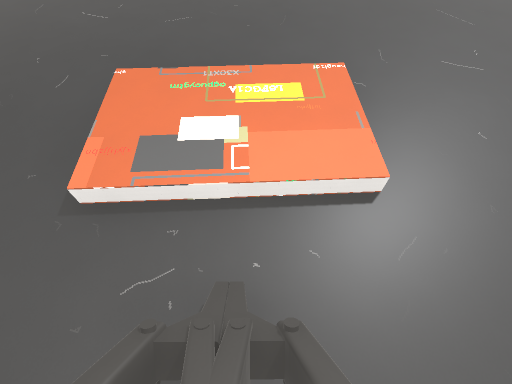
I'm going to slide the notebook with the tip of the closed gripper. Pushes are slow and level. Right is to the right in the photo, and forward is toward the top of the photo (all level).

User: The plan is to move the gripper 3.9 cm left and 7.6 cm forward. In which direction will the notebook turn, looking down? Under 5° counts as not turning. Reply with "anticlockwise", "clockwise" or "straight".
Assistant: clockwise
